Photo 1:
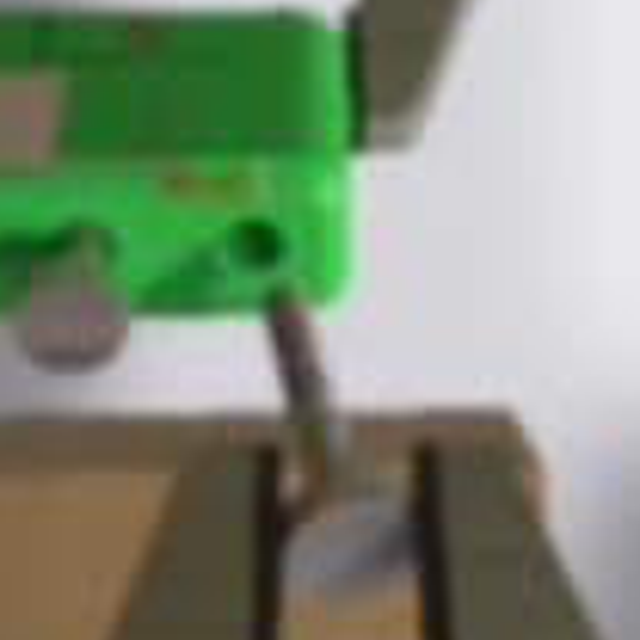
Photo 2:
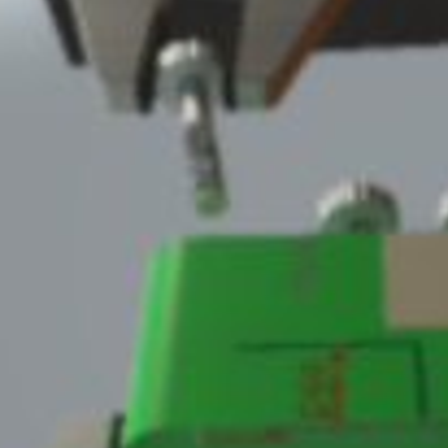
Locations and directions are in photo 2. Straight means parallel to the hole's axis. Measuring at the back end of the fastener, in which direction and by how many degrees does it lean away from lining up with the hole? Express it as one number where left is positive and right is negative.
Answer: +9°
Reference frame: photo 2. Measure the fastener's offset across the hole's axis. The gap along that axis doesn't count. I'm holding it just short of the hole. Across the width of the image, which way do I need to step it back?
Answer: To the right.
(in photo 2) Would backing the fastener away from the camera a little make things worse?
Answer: No
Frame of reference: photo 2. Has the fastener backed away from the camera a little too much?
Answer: No
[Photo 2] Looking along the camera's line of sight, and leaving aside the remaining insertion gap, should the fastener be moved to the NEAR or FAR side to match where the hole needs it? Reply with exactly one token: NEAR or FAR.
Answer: FAR
